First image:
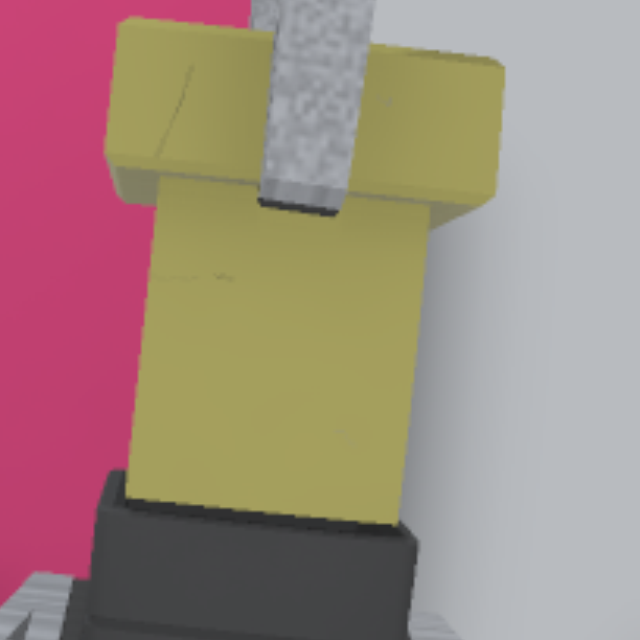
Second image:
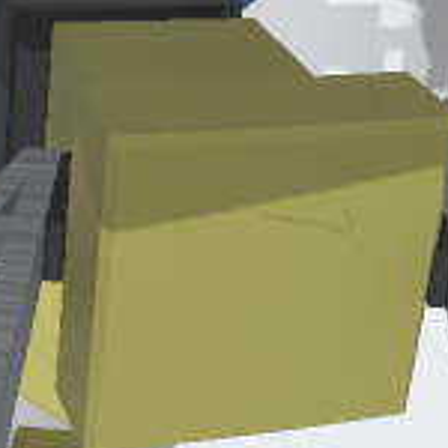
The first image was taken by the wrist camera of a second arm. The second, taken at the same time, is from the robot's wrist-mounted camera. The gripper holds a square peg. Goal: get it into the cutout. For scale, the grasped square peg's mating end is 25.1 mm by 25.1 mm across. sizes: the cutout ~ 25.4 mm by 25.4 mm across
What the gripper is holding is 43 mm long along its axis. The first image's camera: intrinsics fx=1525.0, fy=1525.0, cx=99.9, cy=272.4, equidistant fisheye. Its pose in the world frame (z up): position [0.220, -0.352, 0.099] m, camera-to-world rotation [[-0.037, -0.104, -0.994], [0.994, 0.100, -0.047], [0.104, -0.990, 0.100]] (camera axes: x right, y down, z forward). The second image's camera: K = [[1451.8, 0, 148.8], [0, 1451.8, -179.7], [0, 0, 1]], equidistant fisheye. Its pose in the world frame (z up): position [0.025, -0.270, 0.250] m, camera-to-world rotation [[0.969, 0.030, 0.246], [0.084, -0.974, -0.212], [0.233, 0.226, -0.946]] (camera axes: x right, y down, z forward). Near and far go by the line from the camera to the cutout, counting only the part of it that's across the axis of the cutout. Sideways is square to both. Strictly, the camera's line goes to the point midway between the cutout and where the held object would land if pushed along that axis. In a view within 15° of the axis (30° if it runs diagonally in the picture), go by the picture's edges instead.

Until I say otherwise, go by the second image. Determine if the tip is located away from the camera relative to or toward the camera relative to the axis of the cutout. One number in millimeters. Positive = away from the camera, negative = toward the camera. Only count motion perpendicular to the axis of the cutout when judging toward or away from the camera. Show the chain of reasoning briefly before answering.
The second image: tip at [147, 116], cutout at [116, 114]
The first image: tip at [253, 498], cutout at [252, 501]
Let g be the gap along the axis, d the offset away from the second image's camera, and s the offset to the right in the second image
s ≈ 2.8 mm
In the second image it looks 2.5 mm out along the axis: 0.5 g + 0.86 d - 0.01 s = 2.5
In the first image it looks 0.3 mm out along the axis: 0.99 g - 0.09 d - 0.1 s = 0.3
Solving: g = 0.8 mm, d = 2.5 mm
=> 2.5
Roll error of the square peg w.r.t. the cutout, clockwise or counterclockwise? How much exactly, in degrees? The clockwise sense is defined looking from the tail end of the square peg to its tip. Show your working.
Across its tip, its midline runs from [46, 120] to [244, 112]
Matched to the cutout, that would run from [46, 120] to [244, 112]
So it's rolled about 0°
=> 0°
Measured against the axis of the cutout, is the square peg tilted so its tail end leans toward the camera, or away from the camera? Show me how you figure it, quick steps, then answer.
Tip at [147, 116]
30 mm back along its center line: [229, 232]
If it were straight, that would be at [242, 230]
The difference has a component of 6.4 px toward the camera
At about 7.65 px/mm, that's 6.4 / 7.65 = 0.8 mm
Its tail end leans asin(0.8 / 30) = 2° that way, so its tip points away from the camera
=> toward
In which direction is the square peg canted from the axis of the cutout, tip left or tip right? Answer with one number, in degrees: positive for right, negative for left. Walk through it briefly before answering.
Tip at [147, 116]
30 mm back along its center line: [229, 232]
If it were straight, that would be at [242, 230]
The difference has a component of 11.2 px left
At about 9.64 px/mm, that's 11.2 / 9.64 = 1.2 mm
Its tail end leans asin(1.2 / 30) = 2° that way, so its tip points right
=> 2
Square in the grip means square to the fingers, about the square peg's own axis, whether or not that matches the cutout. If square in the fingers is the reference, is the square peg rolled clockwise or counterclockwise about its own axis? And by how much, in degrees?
0°
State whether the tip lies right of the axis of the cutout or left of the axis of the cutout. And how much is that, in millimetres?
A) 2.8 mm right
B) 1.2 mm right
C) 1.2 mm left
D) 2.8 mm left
A
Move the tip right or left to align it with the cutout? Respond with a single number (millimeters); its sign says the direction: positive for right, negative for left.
-2.8
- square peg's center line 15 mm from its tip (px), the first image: [270, 348]
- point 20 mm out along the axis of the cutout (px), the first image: [275, 306]
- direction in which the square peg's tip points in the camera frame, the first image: [-0.11, 0.99, -0.05]
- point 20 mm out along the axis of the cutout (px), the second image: [173, 187]
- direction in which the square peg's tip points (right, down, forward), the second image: [-0.28, -0.22, 0.93]
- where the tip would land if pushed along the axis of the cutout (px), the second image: [145, 114]
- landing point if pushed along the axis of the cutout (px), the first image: [252, 506]
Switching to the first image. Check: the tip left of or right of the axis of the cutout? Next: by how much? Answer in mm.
0.1 mm right
